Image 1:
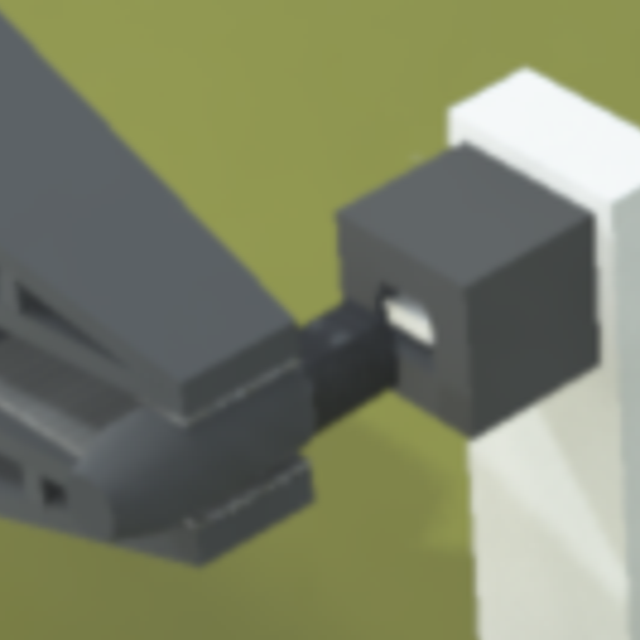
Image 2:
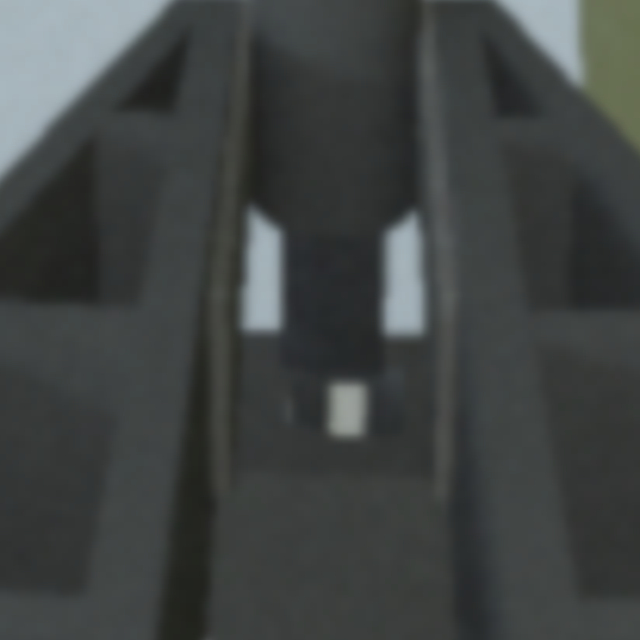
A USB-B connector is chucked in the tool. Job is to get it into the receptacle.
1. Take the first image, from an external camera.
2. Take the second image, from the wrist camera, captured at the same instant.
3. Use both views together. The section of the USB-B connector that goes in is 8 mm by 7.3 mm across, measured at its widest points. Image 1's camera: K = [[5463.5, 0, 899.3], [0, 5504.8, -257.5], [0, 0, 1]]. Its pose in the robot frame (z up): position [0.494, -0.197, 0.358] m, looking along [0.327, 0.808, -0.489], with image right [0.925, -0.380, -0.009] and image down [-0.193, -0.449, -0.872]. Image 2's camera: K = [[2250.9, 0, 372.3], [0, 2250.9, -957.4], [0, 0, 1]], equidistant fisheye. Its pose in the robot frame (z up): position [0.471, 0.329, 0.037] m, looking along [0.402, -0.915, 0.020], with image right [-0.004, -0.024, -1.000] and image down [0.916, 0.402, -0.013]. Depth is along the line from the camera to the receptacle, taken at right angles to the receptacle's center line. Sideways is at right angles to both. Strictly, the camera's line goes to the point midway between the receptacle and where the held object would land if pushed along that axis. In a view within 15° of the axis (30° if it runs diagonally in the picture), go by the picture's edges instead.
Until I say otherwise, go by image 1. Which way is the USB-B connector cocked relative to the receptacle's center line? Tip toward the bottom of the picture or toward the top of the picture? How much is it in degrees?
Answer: 1° up

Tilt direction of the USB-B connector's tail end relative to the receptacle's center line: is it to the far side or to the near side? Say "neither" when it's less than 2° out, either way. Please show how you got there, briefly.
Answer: Tip at (372, 337)
30 mm back along its center line: (143, 475)
If it were straight, that would be at (137, 471)
The difference has a component of 3.1 px to the near side
At about 5.02 px/mm, that's 3.1 / 5.02 = 0.6 mm
Its tail end leans asin(0.6 / 30) = 1° that way, so its tip points to the far side
So: neither

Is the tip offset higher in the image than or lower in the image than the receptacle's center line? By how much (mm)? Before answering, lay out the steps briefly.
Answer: Tip at (372, 337), receptacle at (404, 326)
Gap along the axis ≈ 4.4 mm
Pushed straight in, it lands at (405, 318)
Its miss has a component of 6.0 px toward the top of the picture
Scale that way ≈ 10.04 px/mm
Offset = 6.0 / 10.04 = 0.6 mm
So: 0.6 mm higher
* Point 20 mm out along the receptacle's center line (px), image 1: (251, 413)
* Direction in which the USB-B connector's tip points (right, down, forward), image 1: [0.67, -0.37, 0.64]
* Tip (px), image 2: (332, 349)
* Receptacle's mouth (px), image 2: (347, 400)
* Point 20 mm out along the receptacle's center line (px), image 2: (349, 168)
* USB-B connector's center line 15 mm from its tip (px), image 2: (334, 170)
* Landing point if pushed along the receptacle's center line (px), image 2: (332, 397)
